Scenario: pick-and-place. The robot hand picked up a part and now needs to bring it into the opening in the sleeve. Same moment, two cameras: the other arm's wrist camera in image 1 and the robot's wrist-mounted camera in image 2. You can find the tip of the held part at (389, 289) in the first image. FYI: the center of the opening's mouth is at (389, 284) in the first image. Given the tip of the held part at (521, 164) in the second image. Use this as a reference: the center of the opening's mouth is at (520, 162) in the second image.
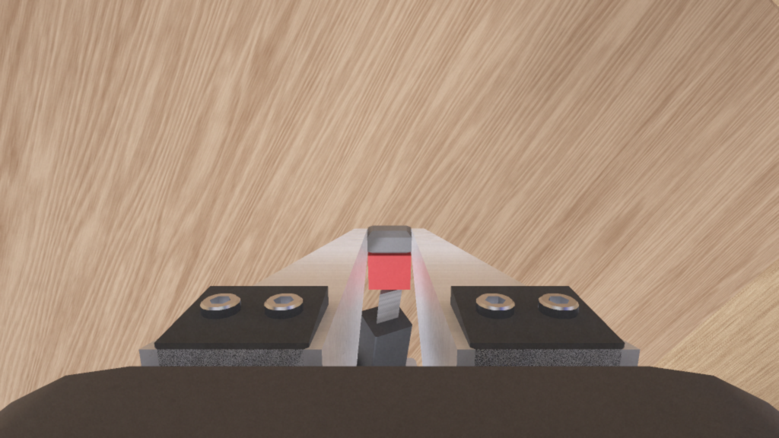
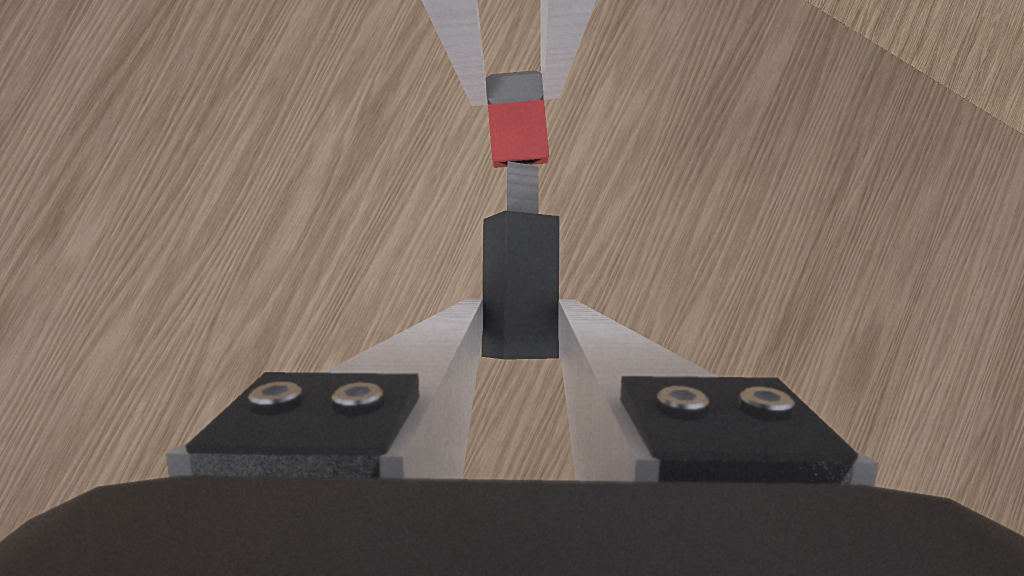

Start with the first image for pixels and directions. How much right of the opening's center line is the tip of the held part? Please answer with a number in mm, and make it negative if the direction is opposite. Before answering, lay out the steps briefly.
Leading end at (389, 289), opening at (389, 284)
Gap along the axis ≈ 1.1 mm
Pushed straight in, it lands at (389, 287)
Its miss has a component of 0.1 px right
Scale that way ≈ 2.77 px/mm
Offset = 0.1 / 2.77 = 0.0 mm
Answer: 0.0

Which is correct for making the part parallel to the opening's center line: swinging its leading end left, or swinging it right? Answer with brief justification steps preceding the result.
Leading end at (389, 289)
30 mm back along its center line: (382, 348)
If it were straight, that would be at (389, 349)
The difference has a component of 7.1 px left
At about 2.54 px/mm, that's 7.1 / 2.54 = 2.8 mm
Its rear end leans asin(2.8 / 30) = 5° that way, so its leading end points right
Answer: left

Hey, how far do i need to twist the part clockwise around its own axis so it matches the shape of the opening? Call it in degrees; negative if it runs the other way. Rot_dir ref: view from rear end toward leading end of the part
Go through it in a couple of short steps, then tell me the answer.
Across its leading end, its midline runs from (378, 292) to (400, 287)
Matched to the opening, that would run from (377, 289) to (401, 290)
So it's rolled about 27° clockwise
Answer: -27

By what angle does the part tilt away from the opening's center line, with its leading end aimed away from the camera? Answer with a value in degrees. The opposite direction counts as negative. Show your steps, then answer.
Leading end at (389, 289)
30 mm back along its center line: (382, 348)
If it were straight, that would be at (389, 349)
The difference has a component of 1.2 px away from the camera
At about 1.91 px/mm, that's 1.2 / 1.91 = 0.6 mm
Its rear end leans asin(0.6 / 30) = 1° that way, so its leading end points towards the camera
Answer: -1

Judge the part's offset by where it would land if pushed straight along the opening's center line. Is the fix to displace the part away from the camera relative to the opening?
Yes

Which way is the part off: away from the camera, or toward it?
toward

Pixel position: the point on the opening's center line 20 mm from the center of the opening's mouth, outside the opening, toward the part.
(389, 325)

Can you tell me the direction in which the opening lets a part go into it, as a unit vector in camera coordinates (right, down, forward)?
[0.00, -0.86, -0.50]

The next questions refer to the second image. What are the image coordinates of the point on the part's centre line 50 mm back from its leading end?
(519, 357)

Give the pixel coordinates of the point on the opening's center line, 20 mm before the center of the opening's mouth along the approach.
(527, 236)

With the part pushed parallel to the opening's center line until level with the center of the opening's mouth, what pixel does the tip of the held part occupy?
(520, 160)
